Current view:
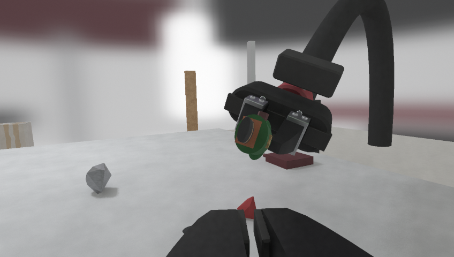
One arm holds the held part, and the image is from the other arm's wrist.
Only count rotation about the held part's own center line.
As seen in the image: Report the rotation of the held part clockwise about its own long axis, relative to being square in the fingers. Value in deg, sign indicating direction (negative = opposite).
-5
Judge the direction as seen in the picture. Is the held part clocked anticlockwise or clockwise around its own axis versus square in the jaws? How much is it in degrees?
5° anticlockwise
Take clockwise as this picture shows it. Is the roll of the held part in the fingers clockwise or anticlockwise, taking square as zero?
Anticlockwise
